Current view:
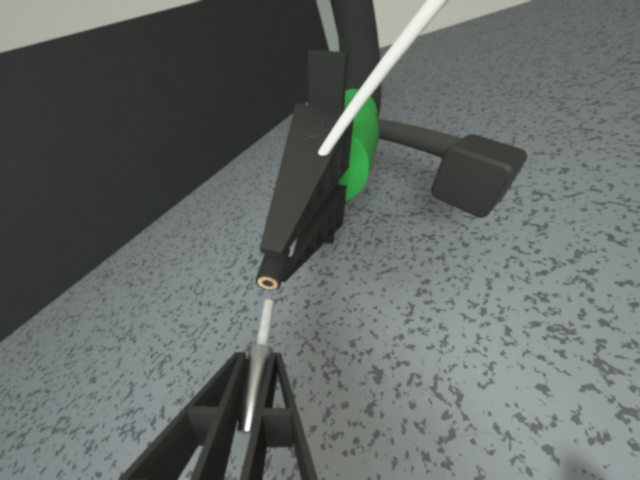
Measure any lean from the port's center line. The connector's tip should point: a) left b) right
b
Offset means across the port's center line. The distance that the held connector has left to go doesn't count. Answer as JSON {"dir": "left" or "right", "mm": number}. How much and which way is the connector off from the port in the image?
{"dir": "right", "mm": 2.6}
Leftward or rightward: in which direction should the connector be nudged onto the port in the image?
Leftward
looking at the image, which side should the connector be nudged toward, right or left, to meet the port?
left
